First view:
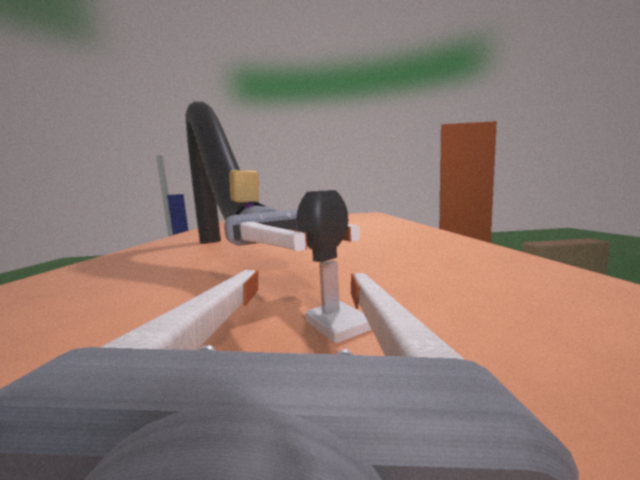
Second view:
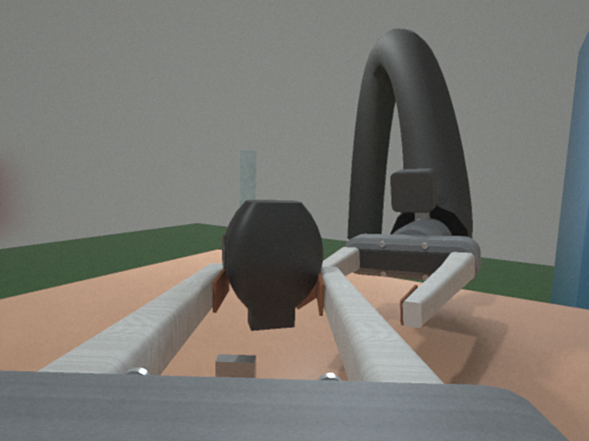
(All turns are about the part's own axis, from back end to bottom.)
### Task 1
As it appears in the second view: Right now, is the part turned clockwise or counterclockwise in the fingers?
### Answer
counterclockwise
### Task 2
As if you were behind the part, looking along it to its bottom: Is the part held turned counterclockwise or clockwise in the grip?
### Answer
counterclockwise
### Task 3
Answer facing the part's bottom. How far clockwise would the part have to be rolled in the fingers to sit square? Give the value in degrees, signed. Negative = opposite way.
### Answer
-15.9
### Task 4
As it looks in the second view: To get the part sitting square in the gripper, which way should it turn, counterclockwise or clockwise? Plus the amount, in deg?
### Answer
15.9° clockwise
